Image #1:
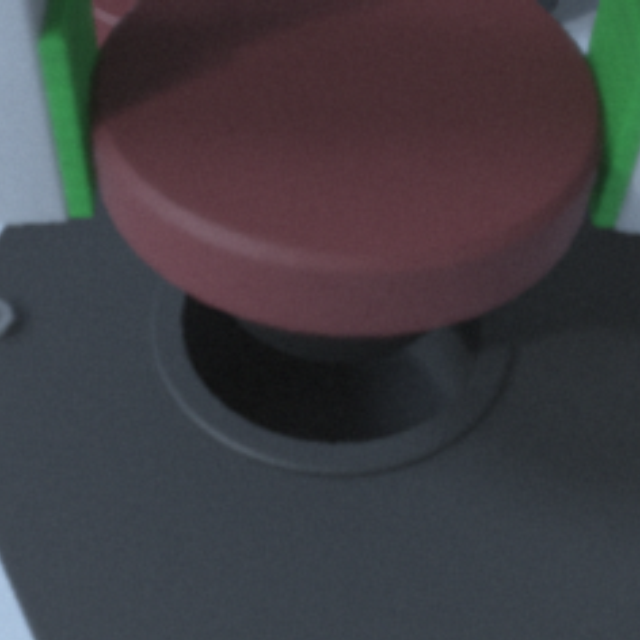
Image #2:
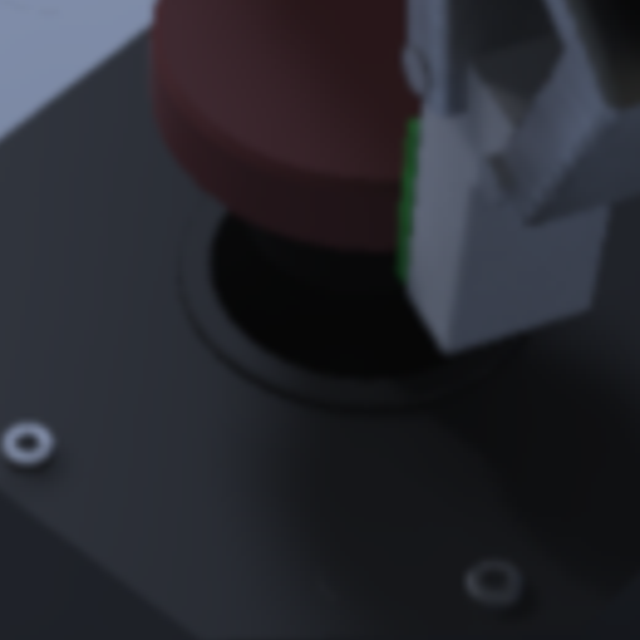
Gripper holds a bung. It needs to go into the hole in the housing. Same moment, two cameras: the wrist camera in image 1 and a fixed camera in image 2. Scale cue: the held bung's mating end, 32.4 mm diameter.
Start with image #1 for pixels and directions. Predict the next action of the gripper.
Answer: It's lined up and straight, so slide it straight in.
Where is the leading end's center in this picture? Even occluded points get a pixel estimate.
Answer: (335, 267)
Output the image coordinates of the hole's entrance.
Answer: (332, 319)
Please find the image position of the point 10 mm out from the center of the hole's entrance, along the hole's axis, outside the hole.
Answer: (336, 261)
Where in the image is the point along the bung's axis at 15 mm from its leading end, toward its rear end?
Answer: (342, 168)
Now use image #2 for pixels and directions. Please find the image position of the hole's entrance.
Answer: (359, 264)
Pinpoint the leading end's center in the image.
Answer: (361, 207)
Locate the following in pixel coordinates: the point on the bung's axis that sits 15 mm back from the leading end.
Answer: (367, 109)
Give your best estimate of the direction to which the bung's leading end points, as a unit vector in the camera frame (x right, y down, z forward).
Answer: [0.03, 0.70, 0.71]
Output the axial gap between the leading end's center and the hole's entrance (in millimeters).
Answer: 9.2
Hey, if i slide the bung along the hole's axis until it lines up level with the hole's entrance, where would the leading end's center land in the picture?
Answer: (357, 265)
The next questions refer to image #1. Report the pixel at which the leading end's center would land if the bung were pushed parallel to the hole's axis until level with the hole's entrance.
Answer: (332, 320)
